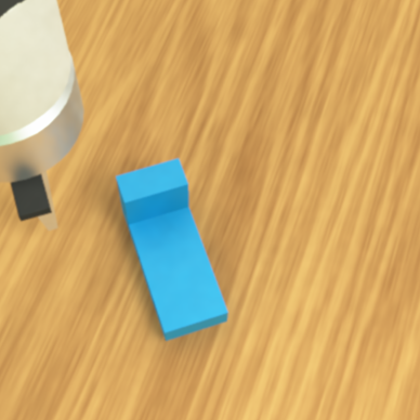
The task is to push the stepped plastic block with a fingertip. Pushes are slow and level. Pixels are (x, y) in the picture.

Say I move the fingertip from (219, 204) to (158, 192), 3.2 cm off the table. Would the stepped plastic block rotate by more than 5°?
Yes.
